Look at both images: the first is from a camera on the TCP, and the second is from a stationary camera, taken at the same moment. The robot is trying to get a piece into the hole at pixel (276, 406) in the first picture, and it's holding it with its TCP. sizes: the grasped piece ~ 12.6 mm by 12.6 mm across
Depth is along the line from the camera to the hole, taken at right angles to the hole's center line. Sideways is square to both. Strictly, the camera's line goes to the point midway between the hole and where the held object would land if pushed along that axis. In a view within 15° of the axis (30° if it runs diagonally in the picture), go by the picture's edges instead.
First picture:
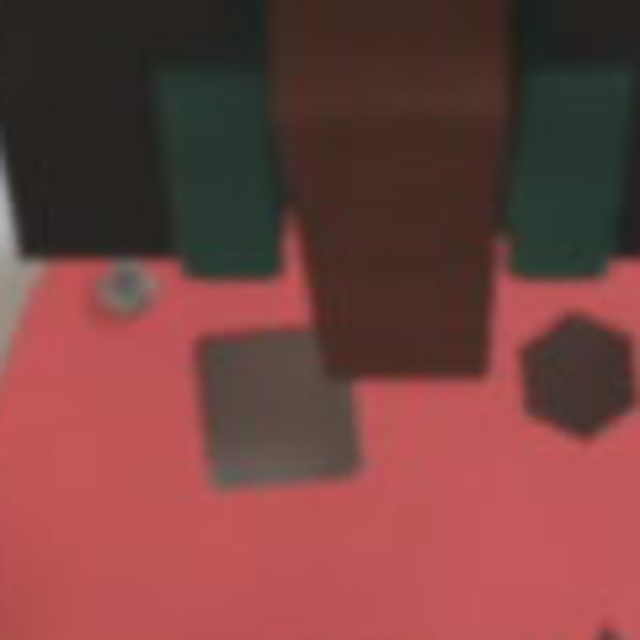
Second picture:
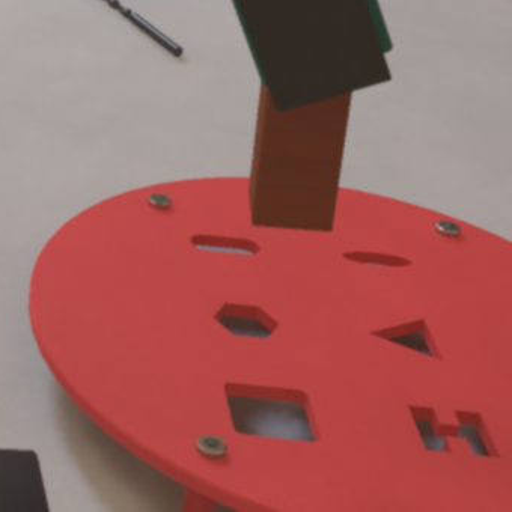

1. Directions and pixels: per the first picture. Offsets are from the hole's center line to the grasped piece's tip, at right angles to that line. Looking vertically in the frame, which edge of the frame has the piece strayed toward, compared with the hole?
The top edge

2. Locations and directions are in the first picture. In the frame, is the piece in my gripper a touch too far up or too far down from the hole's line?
up

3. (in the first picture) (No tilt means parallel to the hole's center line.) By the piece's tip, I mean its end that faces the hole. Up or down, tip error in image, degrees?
Down 5°

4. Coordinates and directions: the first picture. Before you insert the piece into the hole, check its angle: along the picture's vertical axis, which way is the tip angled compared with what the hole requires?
Down

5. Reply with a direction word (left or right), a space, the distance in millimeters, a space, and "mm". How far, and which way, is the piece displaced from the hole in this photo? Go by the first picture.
right 11.3 mm

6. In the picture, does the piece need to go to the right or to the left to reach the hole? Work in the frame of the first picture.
It needs to go to the left.

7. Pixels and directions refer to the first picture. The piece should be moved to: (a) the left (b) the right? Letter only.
a

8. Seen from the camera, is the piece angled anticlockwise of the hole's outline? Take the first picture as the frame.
No

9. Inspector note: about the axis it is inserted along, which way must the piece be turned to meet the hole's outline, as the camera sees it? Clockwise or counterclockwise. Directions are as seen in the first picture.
counterclockwise
